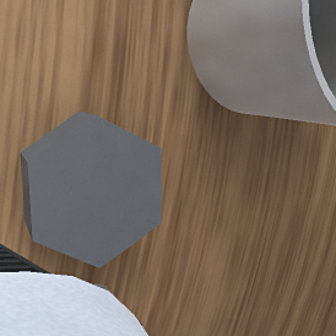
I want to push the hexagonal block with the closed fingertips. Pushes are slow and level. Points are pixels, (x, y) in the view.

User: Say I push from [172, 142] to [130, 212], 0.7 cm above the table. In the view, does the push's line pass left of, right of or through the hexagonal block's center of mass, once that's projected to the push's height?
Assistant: Right of it

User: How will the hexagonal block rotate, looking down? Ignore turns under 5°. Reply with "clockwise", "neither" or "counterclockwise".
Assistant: clockwise
